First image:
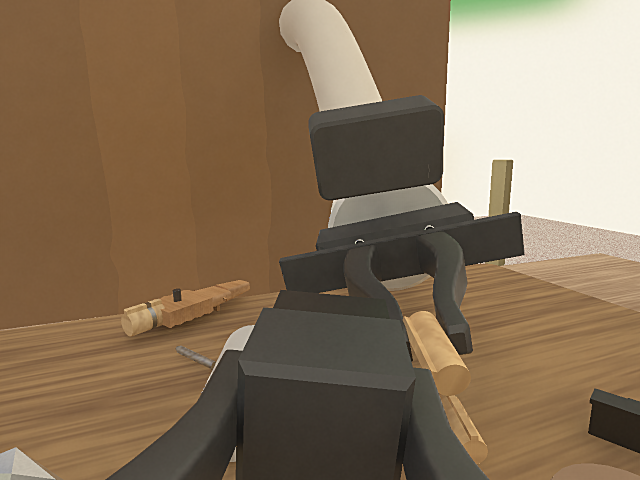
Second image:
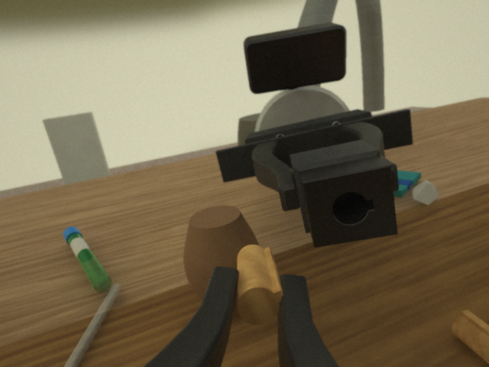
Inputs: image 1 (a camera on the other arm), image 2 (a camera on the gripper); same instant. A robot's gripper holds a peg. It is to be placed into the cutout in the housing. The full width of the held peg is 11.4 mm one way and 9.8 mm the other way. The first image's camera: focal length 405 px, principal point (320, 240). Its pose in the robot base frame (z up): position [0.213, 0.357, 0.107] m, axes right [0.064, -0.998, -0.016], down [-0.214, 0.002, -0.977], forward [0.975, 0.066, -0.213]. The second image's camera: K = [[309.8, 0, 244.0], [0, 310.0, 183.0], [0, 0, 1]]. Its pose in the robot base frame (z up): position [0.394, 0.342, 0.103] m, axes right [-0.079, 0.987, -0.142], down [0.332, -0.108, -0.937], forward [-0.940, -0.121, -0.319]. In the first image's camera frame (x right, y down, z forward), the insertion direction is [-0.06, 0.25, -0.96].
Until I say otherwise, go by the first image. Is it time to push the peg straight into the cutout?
No. Swing the peg's rear end 6° right and 7° away from the camera, pivoting on its tip. Twist it 14° clockwise, as seen from its rear end. Move the peg 28.1 mm left and 19.2 mm towards the camera. Then guide it straight in.
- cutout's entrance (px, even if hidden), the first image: (329, 335)
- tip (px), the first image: (452, 380)
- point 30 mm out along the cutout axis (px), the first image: (332, 290)
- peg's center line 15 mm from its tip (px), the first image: (433, 345)
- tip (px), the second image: (252, 259)
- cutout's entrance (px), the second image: (350, 209)
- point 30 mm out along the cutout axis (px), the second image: (385, 262)
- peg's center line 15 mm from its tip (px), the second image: (255, 282)
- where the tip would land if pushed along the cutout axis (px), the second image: (252, 256)
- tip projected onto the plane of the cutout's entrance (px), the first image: (453, 384)
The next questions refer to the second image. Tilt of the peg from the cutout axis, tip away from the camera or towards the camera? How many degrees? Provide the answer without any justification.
5° away
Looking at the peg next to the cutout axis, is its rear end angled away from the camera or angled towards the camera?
towards
